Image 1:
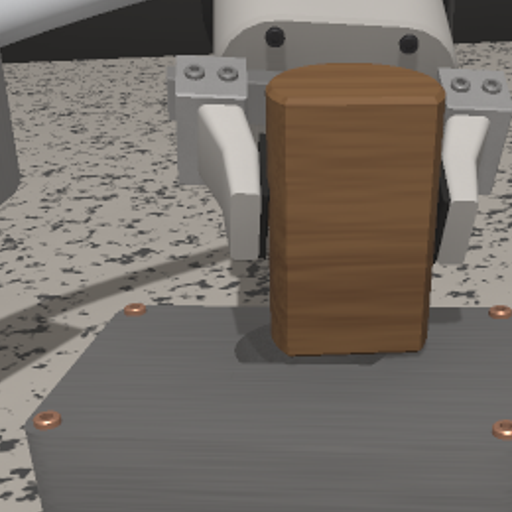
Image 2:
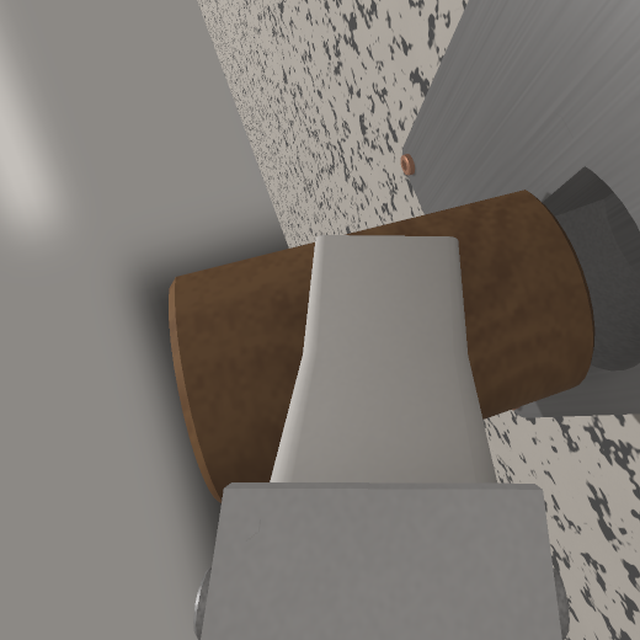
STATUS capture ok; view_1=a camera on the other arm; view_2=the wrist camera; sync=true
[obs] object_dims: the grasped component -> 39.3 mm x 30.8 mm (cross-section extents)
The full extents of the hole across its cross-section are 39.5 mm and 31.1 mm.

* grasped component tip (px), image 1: [348, 335]
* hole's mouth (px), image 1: [312, 345]
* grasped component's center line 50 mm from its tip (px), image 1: [354, 136]
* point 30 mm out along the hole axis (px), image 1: [306, 229]
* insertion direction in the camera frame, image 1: [0.04, 0.87, 0.49]
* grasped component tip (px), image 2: [533, 282]
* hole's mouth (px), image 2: [567, 261]
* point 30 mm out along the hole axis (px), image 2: [415, 321]
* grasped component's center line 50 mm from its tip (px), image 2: [271, 360]
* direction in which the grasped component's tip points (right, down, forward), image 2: [0.95, -0.23, 0.23]
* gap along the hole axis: 3 mm
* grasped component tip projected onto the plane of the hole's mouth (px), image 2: [545, 278]
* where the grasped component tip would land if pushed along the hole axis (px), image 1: [349, 344]
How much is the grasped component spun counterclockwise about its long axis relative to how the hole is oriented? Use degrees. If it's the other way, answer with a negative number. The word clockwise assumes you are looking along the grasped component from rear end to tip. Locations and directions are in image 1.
13
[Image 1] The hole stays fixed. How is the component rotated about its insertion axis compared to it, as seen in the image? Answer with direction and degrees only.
counterclockwise 13 degrees
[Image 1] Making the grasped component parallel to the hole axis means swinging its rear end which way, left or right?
left
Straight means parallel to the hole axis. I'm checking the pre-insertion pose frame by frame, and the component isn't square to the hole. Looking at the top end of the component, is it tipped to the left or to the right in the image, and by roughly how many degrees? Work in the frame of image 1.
To the right, about 3°
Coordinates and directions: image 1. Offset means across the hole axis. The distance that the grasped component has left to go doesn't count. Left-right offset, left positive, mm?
-9 mm
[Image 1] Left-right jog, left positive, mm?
9 mm
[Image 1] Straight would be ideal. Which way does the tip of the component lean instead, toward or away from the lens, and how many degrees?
Away from the lens, 6°
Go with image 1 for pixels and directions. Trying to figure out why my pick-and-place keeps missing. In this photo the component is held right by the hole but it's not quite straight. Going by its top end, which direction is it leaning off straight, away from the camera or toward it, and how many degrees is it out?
Toward the camera, 6°
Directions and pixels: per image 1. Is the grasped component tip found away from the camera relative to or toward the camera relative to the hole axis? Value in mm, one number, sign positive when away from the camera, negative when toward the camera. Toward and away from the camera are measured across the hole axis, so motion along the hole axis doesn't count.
-1
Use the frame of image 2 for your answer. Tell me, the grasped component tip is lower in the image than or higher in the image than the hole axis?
lower
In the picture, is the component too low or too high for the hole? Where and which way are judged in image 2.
It's too low in the picture.
